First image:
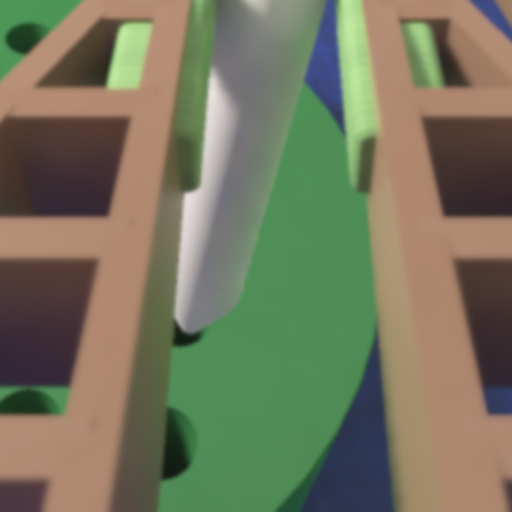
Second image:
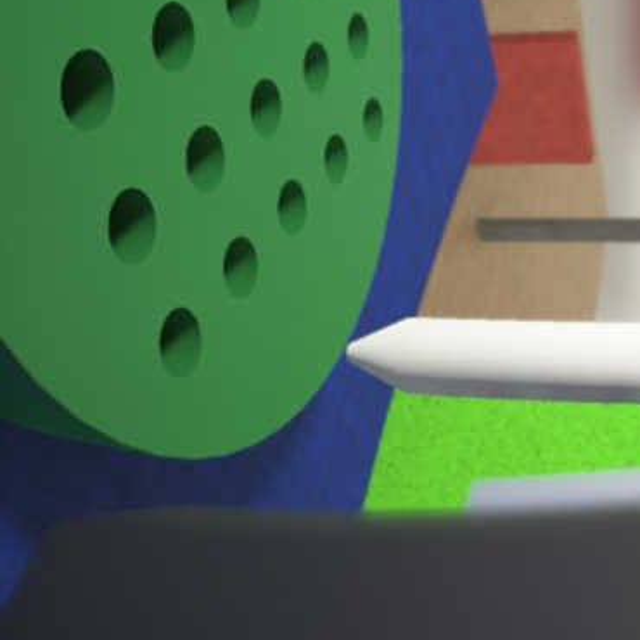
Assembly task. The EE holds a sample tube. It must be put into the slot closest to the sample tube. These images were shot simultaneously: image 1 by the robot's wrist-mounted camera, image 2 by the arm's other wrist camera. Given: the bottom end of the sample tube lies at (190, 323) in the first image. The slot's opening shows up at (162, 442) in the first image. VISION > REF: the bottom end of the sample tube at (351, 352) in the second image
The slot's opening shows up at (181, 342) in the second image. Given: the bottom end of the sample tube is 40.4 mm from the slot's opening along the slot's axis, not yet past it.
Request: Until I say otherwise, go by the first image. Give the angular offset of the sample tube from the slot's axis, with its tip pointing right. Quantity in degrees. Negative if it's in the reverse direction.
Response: 0

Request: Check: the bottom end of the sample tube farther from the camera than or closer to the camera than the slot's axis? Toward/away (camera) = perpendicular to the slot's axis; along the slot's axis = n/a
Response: farther

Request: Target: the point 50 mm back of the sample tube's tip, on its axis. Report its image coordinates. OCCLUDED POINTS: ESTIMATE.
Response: (240, 118)

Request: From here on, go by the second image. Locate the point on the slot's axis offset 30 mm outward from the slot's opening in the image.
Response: (301, 352)

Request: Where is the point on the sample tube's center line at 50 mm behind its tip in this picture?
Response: (624, 363)

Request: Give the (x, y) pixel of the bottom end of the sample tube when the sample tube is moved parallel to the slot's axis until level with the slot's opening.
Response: (183, 340)

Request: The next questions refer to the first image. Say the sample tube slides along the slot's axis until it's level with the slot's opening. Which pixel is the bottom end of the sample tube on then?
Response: (163, 437)

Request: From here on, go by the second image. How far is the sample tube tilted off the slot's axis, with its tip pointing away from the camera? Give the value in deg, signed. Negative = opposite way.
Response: 0
